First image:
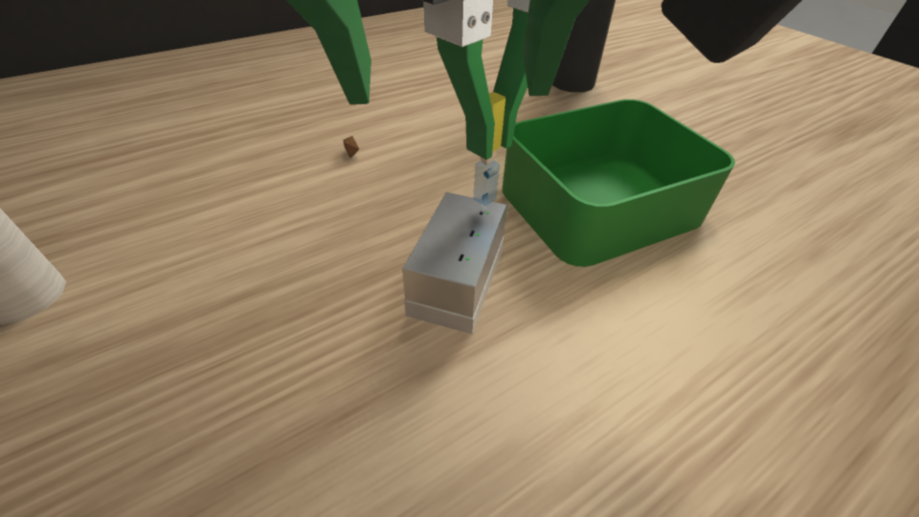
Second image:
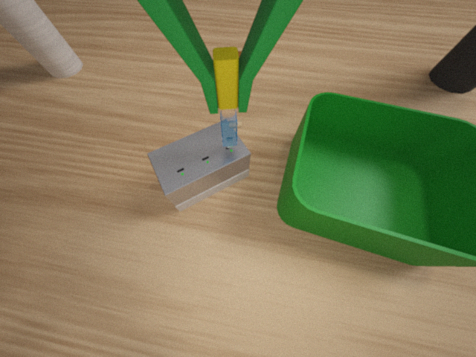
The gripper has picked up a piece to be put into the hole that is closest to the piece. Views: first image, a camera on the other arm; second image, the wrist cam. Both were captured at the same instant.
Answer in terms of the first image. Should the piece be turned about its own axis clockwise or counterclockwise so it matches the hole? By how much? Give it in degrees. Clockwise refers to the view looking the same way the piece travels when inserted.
Hard to tell from this view: probably between 5° clockwise and 38° counterclockwise. I'd look again from closer, or from another side.

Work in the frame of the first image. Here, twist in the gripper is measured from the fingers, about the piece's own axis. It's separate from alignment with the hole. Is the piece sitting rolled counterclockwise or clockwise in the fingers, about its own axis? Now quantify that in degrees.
Unclear from this view: somewhere between 32° clockwise and 12° counterclockwise. I'd look again from closer, or from another side.
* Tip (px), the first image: [483, 210]
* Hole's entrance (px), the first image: [481, 211]
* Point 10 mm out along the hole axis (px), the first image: [482, 199]
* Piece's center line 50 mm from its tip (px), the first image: [489, 139]
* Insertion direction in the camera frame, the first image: [-0.02, 0.70, 0.71]
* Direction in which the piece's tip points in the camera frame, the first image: [-0.02, 0.70, 0.71]
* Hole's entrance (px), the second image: [229, 147]
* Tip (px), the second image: [230, 147]
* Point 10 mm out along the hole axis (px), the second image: [228, 139]
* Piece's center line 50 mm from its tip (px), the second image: [227, 96]
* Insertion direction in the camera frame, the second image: [0.01, 0.42, 0.91]
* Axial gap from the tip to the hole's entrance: 1.2 mm
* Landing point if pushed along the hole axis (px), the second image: [230, 148]
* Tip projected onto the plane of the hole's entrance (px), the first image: [483, 212]
